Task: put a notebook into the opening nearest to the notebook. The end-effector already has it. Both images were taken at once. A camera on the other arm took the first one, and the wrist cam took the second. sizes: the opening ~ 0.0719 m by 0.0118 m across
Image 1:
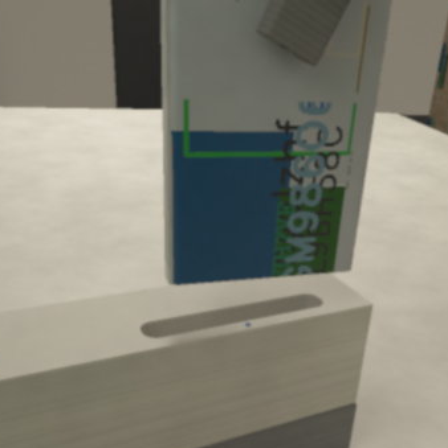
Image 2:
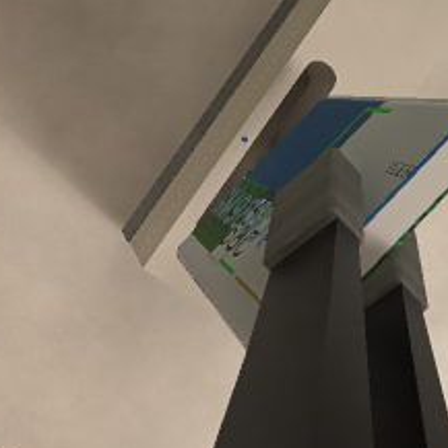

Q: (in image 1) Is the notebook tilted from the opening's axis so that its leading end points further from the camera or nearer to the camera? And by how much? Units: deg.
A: 0 degrees
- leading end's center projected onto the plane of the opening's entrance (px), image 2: (248, 177)
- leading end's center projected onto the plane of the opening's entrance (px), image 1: (260, 310)
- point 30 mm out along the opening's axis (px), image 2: (291, 163)
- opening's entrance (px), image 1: (237, 314)
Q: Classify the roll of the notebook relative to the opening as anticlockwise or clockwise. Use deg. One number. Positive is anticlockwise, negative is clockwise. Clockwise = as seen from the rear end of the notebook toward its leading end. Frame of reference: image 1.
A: -9
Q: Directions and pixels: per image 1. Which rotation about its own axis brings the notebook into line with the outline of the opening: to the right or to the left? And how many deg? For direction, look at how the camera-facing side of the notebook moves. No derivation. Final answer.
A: 9 degrees right
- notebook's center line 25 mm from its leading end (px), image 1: (267, 205)
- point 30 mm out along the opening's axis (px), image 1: (241, 236)
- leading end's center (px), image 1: (262, 272)
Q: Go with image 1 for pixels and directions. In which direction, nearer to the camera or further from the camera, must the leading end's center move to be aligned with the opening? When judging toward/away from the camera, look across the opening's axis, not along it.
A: nearer
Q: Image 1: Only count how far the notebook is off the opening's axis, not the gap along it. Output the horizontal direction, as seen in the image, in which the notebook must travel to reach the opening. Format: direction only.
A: left
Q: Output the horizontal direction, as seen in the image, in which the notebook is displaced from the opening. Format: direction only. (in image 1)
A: right
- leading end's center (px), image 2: (259, 182)
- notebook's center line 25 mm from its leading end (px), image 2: (281, 192)
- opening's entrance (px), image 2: (265, 154)
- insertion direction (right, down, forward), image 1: [-0.08, 0.86, 0.50]
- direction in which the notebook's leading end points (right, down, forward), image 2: [-0.29, -0.20, 0.94]
